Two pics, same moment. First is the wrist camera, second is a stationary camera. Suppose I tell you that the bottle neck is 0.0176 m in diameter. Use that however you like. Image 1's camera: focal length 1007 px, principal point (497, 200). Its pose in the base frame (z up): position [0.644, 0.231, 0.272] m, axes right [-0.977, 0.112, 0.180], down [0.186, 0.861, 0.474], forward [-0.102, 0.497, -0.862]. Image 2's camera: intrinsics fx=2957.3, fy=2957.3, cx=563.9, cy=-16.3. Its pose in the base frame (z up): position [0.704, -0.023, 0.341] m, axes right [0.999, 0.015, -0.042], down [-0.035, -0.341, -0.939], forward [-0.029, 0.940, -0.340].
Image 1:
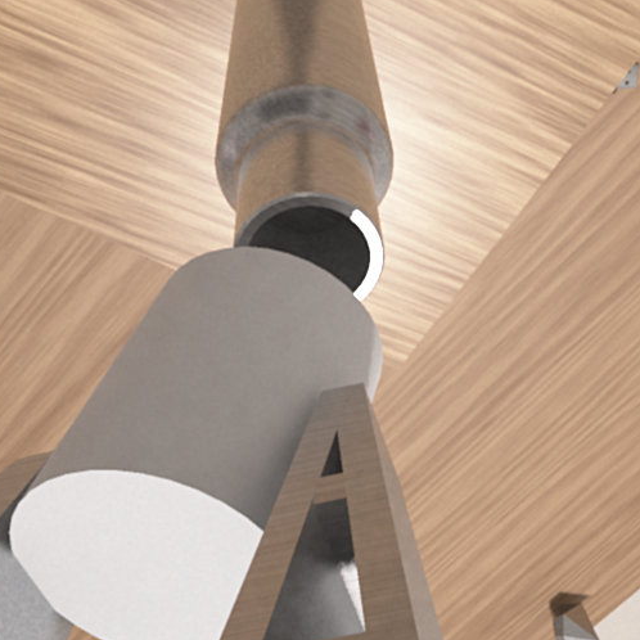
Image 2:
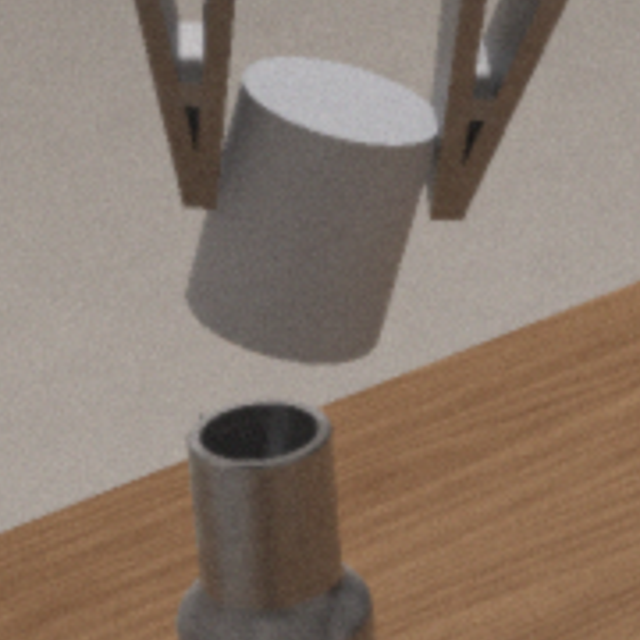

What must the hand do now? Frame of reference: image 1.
Swing the held lid's rear end 17° right and 6° towards the camera, pivoting on its leading end. Shift the held lid 4.2 mm right. Then slide it straight on.
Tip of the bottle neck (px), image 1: (309, 259)
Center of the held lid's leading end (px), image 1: (270, 339)
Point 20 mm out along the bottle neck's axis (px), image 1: (313, 365)
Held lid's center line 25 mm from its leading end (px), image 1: (172, 540)
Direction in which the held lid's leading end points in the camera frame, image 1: [0.13, -0.54, 0.83]
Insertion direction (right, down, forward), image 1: [-0.18, -0.47, 0.86]
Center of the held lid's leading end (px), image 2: (281, 316)
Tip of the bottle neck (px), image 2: (259, 431)
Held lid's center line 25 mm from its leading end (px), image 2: (334, 126)
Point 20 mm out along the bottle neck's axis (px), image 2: (245, 281)
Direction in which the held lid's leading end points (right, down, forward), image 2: [-0.27, 0.91, 0.30]
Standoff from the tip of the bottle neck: 15.8 mm
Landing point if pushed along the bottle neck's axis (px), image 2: (291, 435)
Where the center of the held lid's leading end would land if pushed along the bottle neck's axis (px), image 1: (272, 258)
